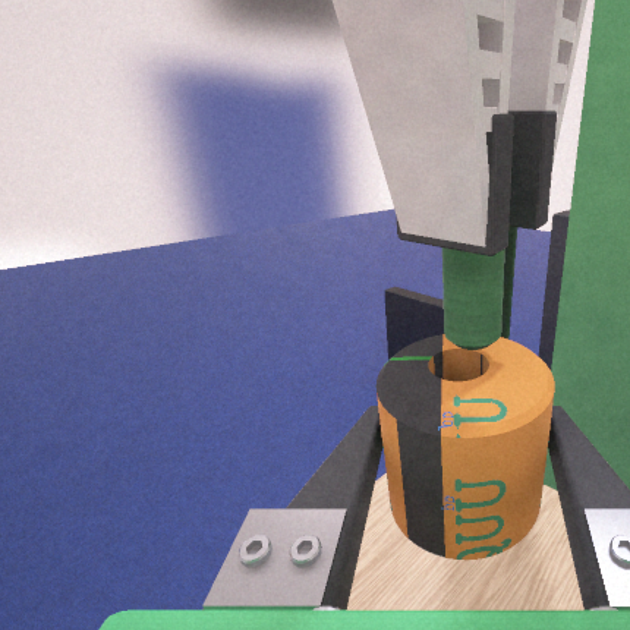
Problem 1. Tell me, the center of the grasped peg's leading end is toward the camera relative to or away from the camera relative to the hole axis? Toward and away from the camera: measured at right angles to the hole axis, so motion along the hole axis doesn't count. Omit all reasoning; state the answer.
Away
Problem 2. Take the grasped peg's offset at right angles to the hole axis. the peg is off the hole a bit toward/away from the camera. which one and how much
away, 3.0 mm
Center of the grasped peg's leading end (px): (472, 340)
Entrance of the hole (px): (458, 364)
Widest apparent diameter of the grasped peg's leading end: 39 px
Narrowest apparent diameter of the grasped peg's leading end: 19 px
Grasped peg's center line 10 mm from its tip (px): (473, 300)
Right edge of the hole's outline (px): (489, 363)
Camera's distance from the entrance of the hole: 9.8 cm
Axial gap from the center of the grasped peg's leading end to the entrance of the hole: 4.4 mm
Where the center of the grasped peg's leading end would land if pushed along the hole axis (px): (472, 356)
